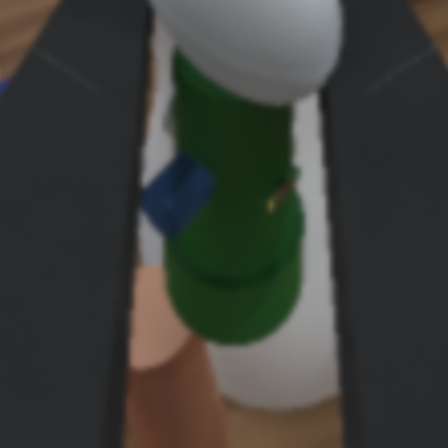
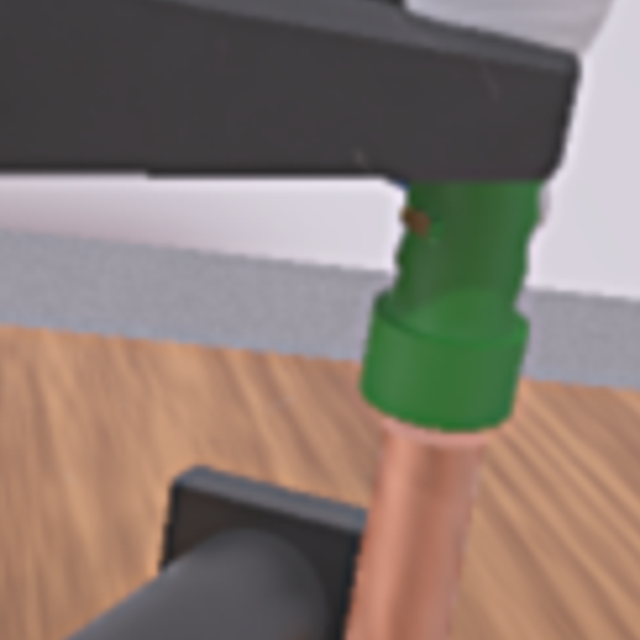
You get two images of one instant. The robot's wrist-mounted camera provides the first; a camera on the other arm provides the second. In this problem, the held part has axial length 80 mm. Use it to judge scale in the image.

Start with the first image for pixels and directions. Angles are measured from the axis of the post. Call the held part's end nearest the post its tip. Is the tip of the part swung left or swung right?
It's swung left.
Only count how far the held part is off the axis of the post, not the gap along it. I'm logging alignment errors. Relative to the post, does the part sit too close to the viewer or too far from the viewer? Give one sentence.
It sits too close to the viewer.
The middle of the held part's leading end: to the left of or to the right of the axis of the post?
Right
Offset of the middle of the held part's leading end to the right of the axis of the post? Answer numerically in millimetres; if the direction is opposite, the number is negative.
9.9
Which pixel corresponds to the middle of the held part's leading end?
x=233, y=272
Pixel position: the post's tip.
x=148, y=314
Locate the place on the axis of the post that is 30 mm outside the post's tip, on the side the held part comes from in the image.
x=93, y=123
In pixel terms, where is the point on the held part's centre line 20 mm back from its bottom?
x=233, y=138
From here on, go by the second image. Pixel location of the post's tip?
x=434, y=431
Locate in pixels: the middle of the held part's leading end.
x=434, y=399
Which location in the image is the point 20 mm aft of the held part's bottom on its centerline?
x=473, y=200
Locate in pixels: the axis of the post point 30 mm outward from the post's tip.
x=488, y=135
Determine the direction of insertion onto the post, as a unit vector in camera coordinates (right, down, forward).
[-0.14, 0.94, 0.30]
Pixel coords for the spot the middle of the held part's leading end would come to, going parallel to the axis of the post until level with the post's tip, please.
x=424, y=458
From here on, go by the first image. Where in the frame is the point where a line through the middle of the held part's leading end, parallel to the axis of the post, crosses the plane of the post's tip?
x=242, y=307
